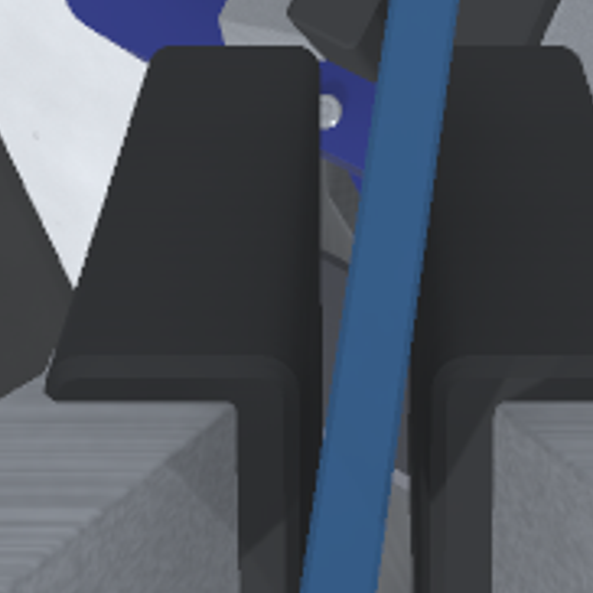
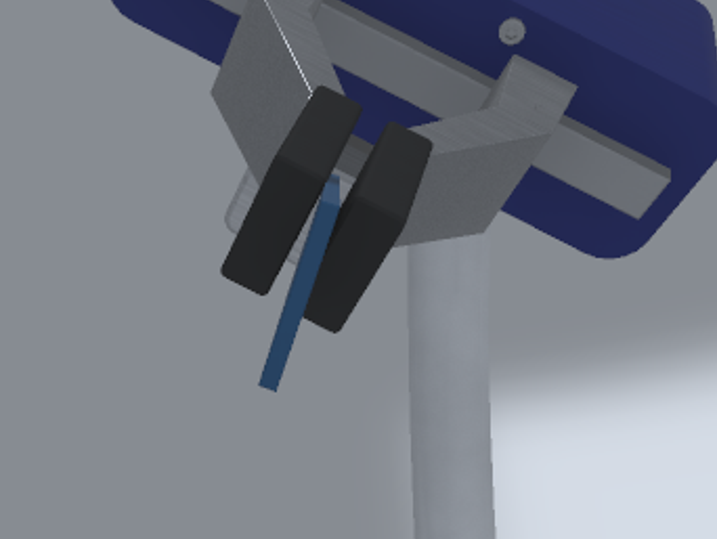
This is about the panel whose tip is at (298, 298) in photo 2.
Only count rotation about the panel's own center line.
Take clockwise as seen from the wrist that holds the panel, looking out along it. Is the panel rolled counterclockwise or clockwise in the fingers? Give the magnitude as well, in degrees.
clockwise, 9°
